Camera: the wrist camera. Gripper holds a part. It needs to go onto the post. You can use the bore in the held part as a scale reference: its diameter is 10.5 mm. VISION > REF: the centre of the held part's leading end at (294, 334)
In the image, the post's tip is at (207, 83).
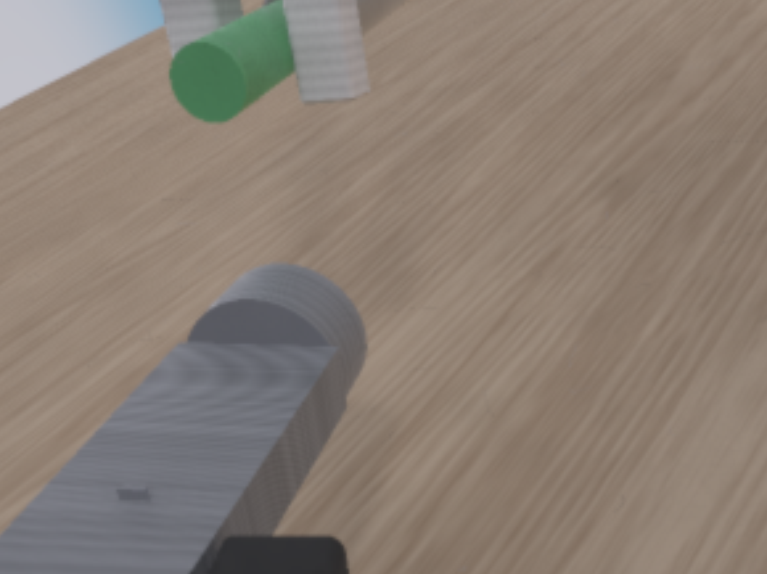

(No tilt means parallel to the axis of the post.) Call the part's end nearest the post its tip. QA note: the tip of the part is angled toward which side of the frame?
Right
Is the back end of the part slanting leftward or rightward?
It slants leftward.
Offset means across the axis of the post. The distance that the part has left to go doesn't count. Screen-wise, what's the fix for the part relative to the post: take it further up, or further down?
Take it further up on the screen.
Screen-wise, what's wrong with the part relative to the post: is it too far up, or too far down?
It's too far down on the screen.
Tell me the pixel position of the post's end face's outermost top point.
(199, 41)
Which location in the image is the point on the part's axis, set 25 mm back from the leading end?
(234, 415)
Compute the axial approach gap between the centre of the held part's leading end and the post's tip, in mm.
3.5
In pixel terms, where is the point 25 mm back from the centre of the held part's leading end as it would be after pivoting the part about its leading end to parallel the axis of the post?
(243, 415)
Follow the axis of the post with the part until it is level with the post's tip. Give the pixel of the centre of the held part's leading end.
(300, 324)
